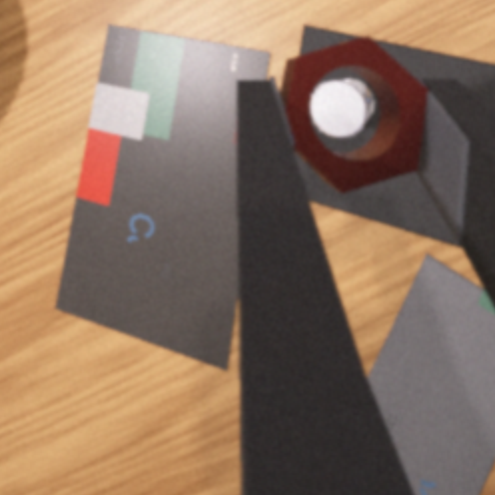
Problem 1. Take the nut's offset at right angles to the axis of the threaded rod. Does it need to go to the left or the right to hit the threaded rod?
left
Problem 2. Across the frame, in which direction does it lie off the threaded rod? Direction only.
right
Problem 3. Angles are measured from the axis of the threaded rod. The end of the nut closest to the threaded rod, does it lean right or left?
It leans left.
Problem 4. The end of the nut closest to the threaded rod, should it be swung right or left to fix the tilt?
It should be swung right.
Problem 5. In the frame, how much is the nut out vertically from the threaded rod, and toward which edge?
1.5 mm, toward the top edge
